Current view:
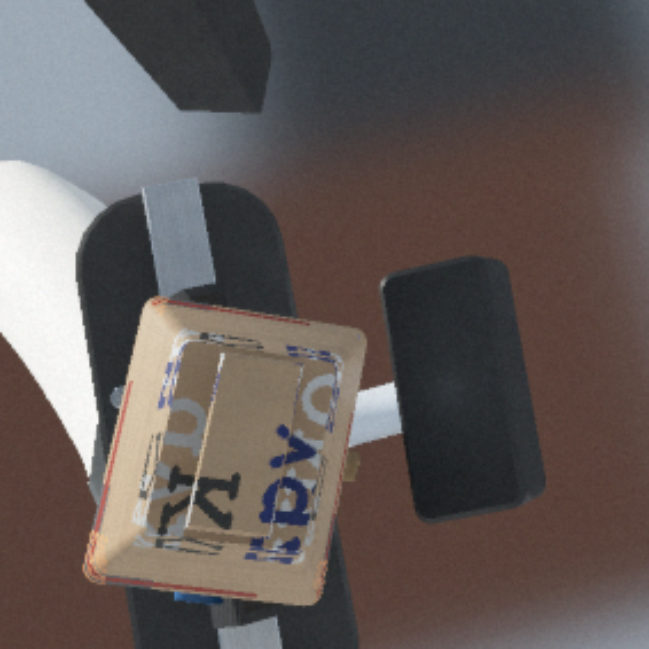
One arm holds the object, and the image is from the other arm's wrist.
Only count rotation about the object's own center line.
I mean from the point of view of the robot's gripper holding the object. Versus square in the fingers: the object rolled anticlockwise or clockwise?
anticlockwise
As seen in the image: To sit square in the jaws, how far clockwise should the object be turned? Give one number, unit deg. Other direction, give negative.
-22
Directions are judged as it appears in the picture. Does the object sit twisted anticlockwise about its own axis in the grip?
no
